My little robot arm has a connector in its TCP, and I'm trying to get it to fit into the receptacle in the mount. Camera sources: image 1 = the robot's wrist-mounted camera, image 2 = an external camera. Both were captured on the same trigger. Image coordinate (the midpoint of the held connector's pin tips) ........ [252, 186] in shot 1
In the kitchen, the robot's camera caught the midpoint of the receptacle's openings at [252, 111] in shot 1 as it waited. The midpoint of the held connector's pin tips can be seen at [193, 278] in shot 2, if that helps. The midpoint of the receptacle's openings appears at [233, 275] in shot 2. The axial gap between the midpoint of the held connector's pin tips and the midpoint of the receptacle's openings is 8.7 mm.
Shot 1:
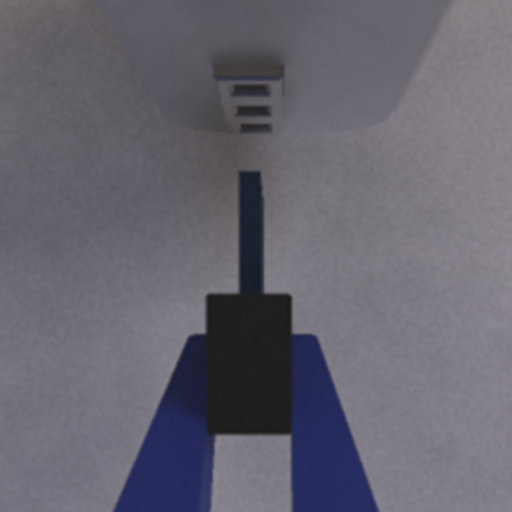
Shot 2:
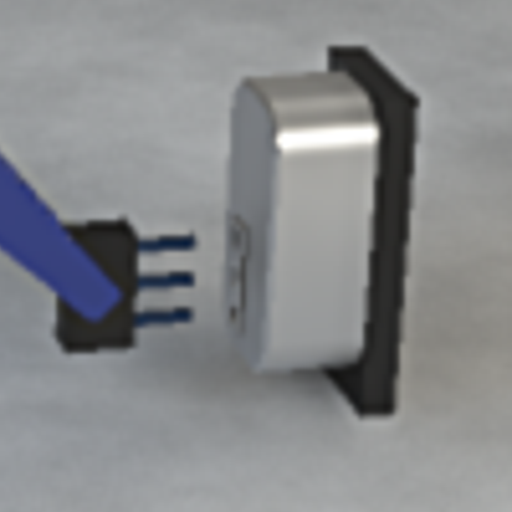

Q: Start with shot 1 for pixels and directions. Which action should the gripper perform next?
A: It's lined up and straight, so guide it straight in.
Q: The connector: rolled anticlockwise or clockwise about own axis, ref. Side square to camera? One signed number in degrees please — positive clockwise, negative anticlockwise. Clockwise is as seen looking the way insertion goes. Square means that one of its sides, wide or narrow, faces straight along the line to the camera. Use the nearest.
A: -2
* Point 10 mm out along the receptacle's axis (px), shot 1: [252, 198]
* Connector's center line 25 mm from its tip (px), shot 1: [253, 397]
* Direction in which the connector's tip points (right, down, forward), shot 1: [0.00, -0.99, -0.10]
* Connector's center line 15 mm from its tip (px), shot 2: [122, 284]
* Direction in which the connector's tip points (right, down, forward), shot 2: [0.98, -0.11, 0.16]
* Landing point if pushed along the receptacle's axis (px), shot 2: [233, 274]
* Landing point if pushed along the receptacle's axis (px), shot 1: [252, 110]
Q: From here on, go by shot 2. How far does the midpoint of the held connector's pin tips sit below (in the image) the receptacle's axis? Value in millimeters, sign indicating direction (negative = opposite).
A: -0.2
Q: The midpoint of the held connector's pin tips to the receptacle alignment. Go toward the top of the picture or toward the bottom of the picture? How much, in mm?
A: Down, 0.2 mm
